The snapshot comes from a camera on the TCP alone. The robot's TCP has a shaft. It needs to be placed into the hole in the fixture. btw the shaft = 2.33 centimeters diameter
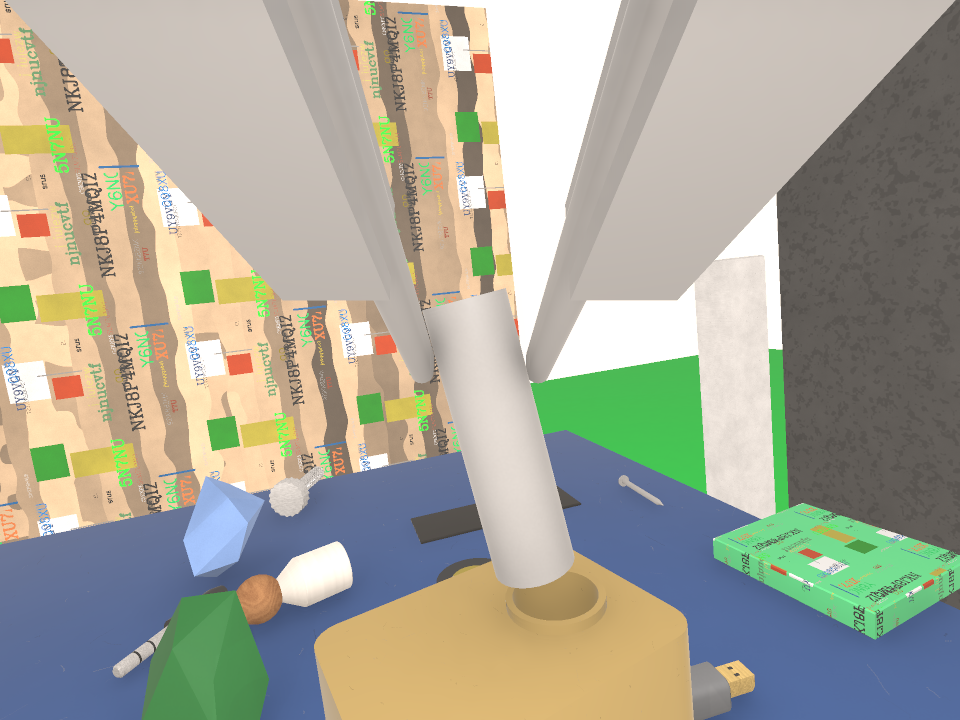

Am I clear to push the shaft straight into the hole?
No. Swing the shaft's tail end 8° right, pivoting on its tip. Move the shaft 5.0 mm right. Then slide it straight in.

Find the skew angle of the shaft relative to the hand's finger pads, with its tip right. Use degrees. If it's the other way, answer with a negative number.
15
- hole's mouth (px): (554, 593)
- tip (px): (534, 563)
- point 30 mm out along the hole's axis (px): (545, 494)
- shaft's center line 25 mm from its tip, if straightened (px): (525, 480)
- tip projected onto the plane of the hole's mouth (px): (537, 595)
